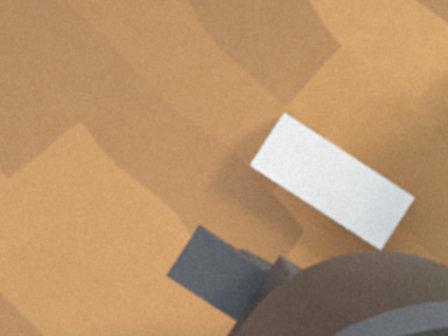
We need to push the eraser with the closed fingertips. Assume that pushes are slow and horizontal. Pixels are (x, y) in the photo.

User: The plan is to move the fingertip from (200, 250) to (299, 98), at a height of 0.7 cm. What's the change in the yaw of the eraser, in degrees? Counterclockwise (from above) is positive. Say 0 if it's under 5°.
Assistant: -57

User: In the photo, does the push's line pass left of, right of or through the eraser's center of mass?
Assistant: Left of it

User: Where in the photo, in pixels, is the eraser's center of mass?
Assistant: (330, 181)
